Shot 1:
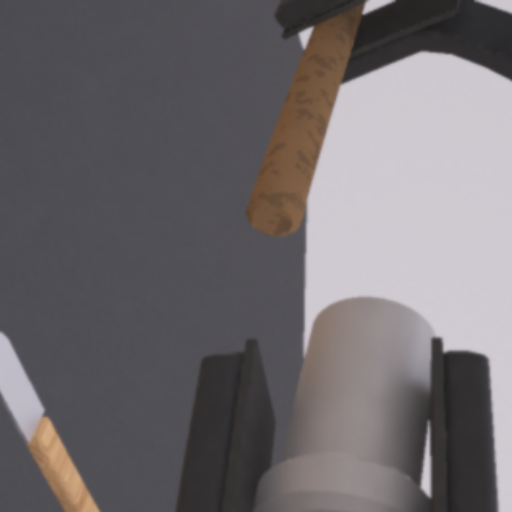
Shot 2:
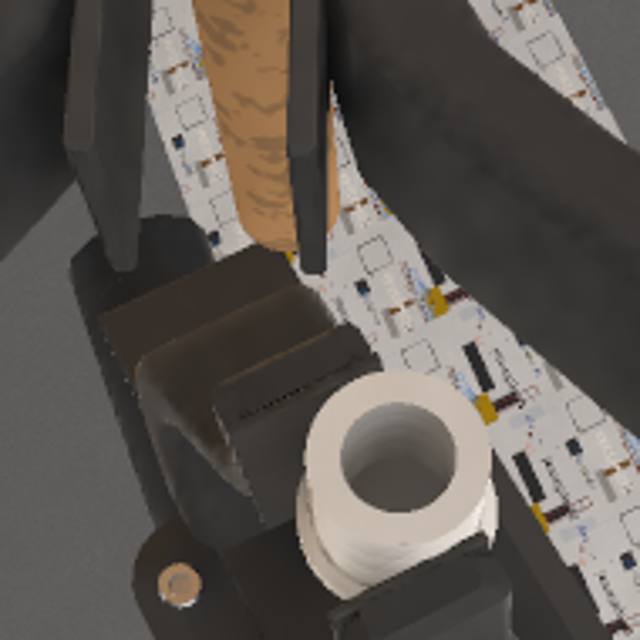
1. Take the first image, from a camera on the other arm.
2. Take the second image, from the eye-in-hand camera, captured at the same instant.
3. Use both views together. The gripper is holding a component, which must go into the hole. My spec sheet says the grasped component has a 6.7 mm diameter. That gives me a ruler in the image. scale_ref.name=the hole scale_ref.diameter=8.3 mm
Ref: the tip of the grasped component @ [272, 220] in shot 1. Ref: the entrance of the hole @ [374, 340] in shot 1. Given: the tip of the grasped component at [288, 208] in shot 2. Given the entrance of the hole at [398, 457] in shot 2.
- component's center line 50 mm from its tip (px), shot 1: [339, 18]
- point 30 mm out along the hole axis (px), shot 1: [407, 163]
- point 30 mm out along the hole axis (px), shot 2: [403, 336]
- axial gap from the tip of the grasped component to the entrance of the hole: 0.017 m
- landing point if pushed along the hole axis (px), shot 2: [299, 290]
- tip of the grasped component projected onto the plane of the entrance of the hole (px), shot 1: [237, 329]

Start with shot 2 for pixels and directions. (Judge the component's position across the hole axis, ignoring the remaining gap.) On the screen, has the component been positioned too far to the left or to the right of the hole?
It has been positioned too far to the left.

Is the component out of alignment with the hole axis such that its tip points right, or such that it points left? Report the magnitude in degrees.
right, 1°

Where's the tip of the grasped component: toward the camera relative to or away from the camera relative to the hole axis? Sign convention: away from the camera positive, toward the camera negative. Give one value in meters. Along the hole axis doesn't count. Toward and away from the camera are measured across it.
0.013

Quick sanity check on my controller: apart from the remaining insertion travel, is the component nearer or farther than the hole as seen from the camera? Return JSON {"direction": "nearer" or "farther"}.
{"direction": "farther"}
